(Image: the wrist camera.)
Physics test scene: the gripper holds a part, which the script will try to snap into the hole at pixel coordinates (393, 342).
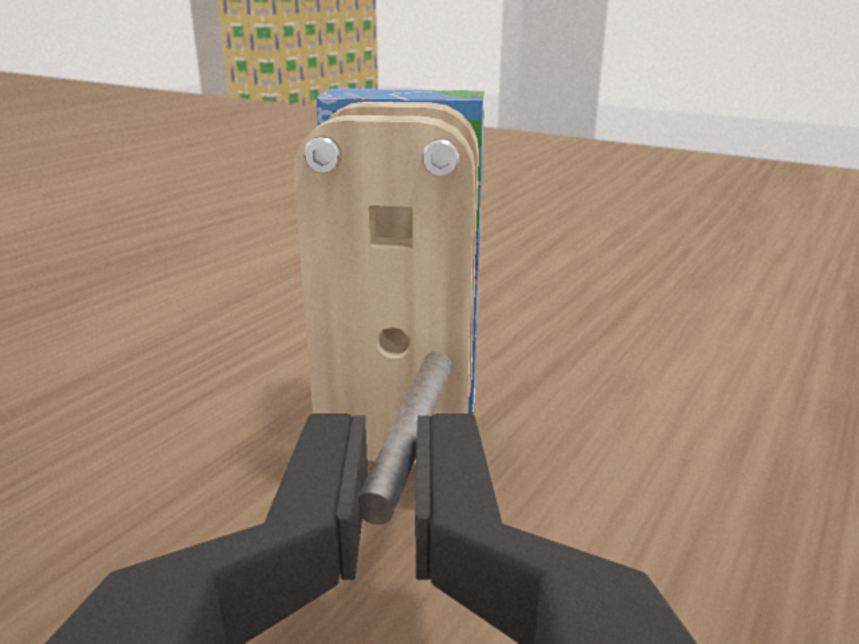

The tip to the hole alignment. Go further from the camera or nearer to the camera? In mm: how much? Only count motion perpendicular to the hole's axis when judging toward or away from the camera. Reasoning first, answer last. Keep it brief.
Tip at (437, 364), hole at (393, 342)
Gap along the axis ≈ 2.1 mm
Pushed straight in, it lands at (438, 358)
Its miss has a component of 4.7 px further from the camera
Scale that way ≈ 4.68 px/mm
Offset = 4.7 / 4.68 = 1.0 mm
=> Nearer, 1.0 mm
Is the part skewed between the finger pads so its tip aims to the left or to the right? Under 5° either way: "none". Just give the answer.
Right
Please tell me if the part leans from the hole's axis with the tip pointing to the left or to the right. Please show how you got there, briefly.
Tip at (437, 364)
30 mm back along its center line: (396, 458)
If it were straight, that would be at (419, 462)
The difference has a component of 23.3 px to the left
At about 6.76 px/mm, that's 23.3 / 6.76 = 3.4 mm
Its back end leans asin(3.4 / 30) = 7° that way, so its tip points to the right
=> Right
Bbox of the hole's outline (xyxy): [378, 329, 408, 356]
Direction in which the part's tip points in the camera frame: [0.22, -0.41, 0.89]
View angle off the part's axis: 30°
